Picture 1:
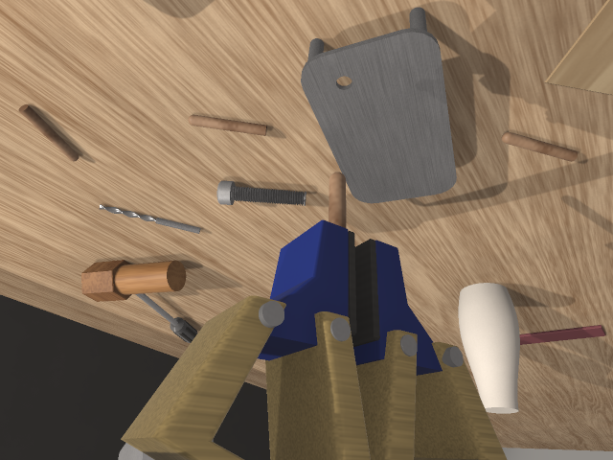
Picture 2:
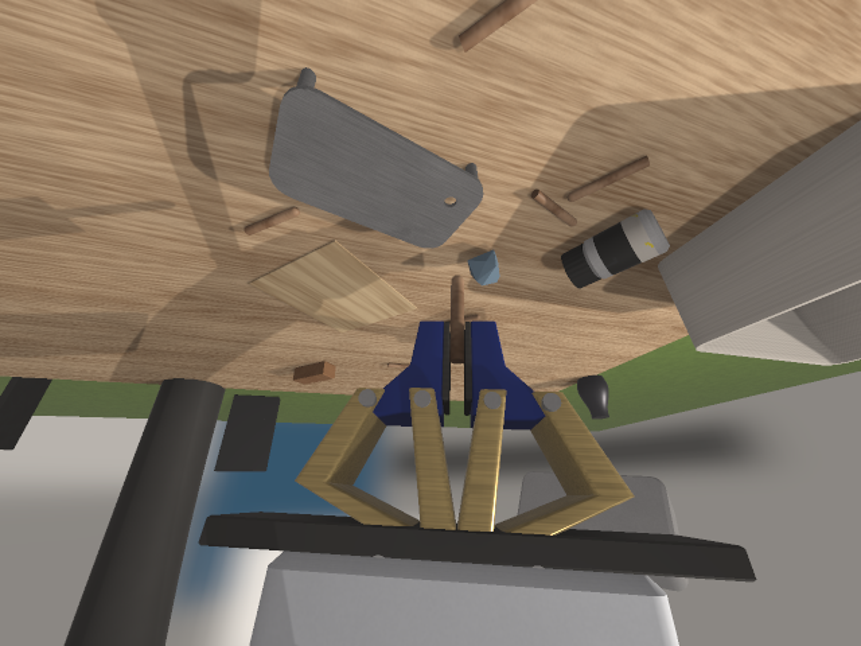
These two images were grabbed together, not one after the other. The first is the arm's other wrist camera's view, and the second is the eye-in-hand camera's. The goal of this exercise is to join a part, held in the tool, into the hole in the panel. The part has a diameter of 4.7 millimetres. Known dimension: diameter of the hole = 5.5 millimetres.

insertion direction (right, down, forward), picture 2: [-0.03, -0.88, 0.47]
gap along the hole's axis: 39.5 mm
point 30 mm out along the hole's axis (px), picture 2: [455, 256]
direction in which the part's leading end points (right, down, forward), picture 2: [0.04, -0.88, 0.48]
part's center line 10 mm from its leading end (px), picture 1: [337, 203]

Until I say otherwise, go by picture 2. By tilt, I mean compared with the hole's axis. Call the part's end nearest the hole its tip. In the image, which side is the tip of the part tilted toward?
Right

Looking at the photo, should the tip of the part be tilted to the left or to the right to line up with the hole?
To the left.
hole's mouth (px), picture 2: [450, 202]
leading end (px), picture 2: [457, 276]
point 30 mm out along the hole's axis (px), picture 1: [339, 149]
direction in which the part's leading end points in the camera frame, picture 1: [0.04, -0.88, 0.48]
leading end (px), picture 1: [337, 173]
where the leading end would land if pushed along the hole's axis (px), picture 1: [343, 82]
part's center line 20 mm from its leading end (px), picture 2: [457, 323]
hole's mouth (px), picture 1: [344, 83]

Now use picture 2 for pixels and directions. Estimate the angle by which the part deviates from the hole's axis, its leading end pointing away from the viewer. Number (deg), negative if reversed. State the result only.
1
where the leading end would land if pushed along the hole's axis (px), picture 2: [451, 202]

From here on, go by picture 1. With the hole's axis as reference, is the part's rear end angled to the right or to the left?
right

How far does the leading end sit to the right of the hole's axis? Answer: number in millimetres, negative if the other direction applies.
-0.2
